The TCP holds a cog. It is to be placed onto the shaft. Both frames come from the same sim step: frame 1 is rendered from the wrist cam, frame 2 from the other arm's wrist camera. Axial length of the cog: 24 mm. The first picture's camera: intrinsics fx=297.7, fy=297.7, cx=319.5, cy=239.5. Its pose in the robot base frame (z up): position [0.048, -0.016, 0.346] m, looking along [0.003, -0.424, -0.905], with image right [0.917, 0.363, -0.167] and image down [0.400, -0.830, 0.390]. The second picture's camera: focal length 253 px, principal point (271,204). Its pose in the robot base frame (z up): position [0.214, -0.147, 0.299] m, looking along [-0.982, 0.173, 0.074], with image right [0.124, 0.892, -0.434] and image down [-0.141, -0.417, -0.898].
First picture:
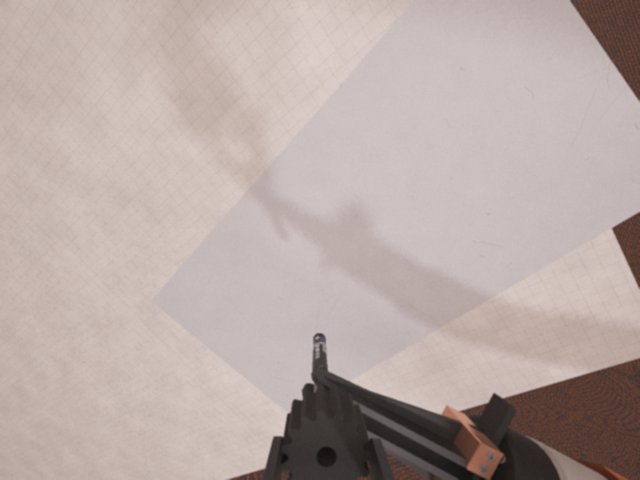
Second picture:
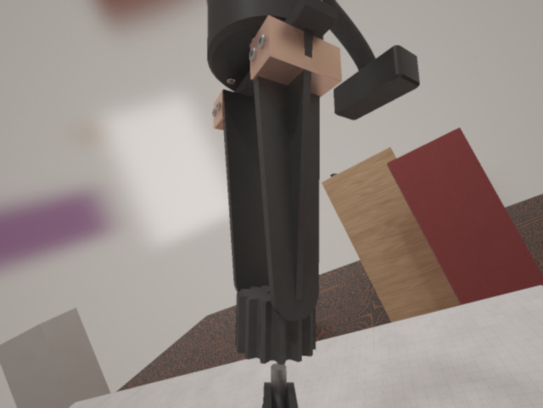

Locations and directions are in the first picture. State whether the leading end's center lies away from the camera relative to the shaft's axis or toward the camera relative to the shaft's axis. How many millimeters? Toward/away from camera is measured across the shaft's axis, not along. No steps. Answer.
Away, 2.9 mm
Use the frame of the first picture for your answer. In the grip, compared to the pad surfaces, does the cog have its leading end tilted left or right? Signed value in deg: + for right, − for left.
-1
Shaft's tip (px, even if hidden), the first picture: (320,404)
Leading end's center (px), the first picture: (324,422)
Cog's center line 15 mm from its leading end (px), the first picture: (325,442)
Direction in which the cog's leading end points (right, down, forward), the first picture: [-0.02, 0.02, 1.00]
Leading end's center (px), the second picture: (275,345)
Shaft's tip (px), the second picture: (278,366)
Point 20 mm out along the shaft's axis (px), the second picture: (278,322)
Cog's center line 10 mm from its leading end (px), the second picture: (275,322)
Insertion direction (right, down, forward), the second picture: [0.00, 0.99, -0.14]
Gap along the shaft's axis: 10.9 mm
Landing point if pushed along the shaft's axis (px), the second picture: (275,369)
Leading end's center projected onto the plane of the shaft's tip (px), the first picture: (324,410)
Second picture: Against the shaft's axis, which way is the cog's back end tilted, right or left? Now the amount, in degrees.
Right, 1°
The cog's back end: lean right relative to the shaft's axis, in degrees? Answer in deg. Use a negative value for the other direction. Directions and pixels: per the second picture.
+1
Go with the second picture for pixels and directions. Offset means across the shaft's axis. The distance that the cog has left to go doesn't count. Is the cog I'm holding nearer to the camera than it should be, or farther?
It's nearer than it should be.
